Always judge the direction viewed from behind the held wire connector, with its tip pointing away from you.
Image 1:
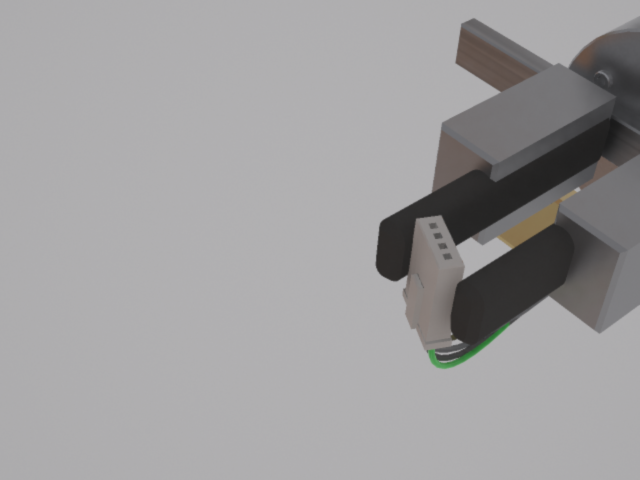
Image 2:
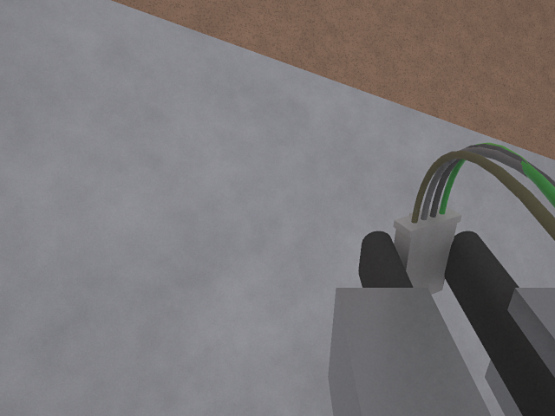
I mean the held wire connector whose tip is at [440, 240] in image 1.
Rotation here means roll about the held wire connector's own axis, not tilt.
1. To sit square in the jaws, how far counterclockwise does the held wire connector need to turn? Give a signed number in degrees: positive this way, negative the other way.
-26

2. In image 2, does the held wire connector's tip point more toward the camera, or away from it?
away
